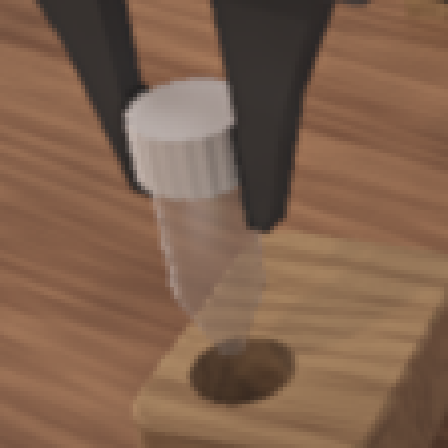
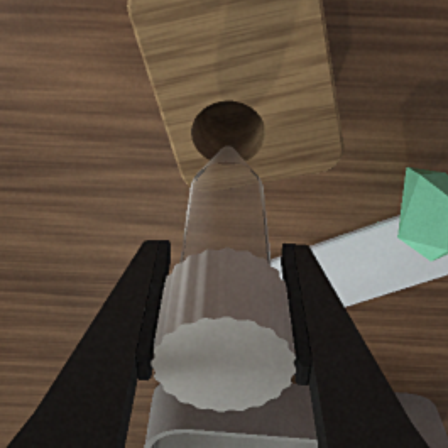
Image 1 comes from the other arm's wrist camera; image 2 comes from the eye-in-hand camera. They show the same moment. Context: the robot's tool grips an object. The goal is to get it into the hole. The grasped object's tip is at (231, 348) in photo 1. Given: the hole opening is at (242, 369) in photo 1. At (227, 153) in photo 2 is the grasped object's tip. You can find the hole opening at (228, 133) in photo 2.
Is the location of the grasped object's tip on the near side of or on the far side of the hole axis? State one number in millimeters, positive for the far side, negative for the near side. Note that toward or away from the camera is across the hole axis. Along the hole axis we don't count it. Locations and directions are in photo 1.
-1.2
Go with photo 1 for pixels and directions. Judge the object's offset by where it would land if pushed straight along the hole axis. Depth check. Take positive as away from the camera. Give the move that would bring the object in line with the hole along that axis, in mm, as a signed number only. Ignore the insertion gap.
+1.2
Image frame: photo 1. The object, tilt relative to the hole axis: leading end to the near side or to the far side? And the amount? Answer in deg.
0°
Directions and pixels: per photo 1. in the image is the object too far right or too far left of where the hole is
too far left
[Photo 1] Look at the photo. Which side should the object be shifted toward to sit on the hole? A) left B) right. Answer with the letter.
B
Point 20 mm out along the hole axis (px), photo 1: (227, 281)
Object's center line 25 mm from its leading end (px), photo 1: (211, 235)
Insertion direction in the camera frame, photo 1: [0.06, 0.81, 0.58]
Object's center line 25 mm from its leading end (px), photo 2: (226, 228)
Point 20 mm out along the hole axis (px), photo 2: (227, 183)
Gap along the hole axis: 6.1 mm
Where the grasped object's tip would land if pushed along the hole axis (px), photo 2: (228, 139)
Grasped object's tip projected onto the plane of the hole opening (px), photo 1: (236, 375)
